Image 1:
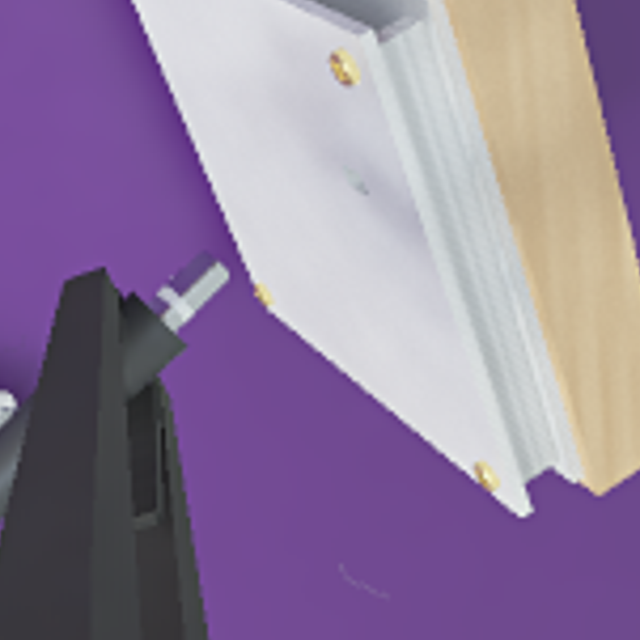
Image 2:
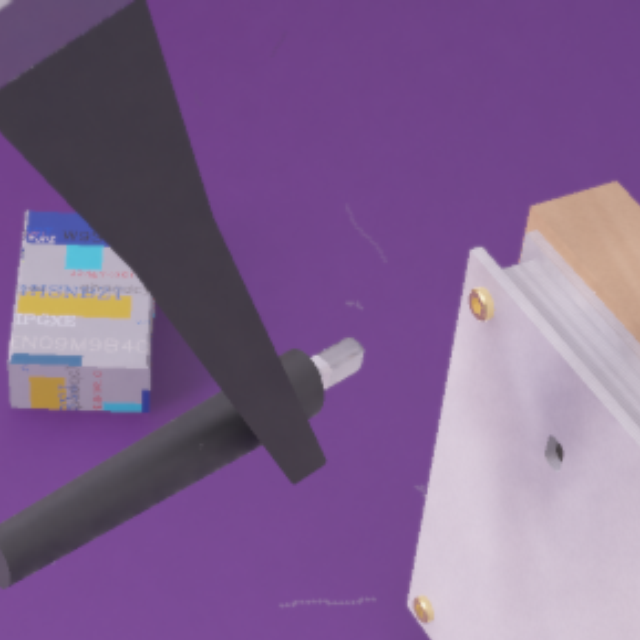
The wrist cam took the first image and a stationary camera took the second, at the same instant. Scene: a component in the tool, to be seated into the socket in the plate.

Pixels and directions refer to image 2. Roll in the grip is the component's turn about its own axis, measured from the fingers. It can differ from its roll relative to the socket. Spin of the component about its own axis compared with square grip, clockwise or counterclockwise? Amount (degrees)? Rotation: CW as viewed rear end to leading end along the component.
Unclear from this view: probably between 16° clockwise and 14° counterclockwise. A closer look or another angle would help.

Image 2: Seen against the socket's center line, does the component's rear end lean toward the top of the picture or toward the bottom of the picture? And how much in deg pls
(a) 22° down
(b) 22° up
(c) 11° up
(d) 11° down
d

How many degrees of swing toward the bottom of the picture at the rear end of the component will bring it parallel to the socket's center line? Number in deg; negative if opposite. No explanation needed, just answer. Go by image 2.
-11

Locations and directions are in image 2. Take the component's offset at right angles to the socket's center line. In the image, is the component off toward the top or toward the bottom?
Top

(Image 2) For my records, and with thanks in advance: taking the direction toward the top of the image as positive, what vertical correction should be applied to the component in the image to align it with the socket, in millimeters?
-22 mm

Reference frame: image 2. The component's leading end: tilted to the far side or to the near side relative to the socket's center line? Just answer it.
Far side

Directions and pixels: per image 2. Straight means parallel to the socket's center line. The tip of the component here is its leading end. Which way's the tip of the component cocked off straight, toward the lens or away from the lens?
Away

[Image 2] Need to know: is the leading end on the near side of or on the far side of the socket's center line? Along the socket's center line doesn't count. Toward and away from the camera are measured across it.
Near side

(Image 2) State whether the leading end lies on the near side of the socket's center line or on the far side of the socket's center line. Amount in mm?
7 mm to the near side

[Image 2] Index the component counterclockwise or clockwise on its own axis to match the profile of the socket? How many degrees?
Can't tell exactly from this view: probably between 3° clockwise and 26° counterclockwise. I'd look again from closer, or from another side.
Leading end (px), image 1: [217, 262]
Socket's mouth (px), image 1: [355, 180]
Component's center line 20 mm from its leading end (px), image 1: [94, 382]
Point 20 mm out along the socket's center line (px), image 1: [230, 258]
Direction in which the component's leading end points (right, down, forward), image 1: [0.72, -0.70, -0.01]
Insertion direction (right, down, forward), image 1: [0.84, -0.53, 0.13]
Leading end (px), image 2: [355, 352]
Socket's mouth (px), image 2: [554, 453]
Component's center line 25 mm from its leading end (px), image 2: [208, 437]
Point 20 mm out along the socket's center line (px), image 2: [431, 497]
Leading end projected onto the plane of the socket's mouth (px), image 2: [527, 297]
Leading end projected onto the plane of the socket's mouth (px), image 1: [405, 145]
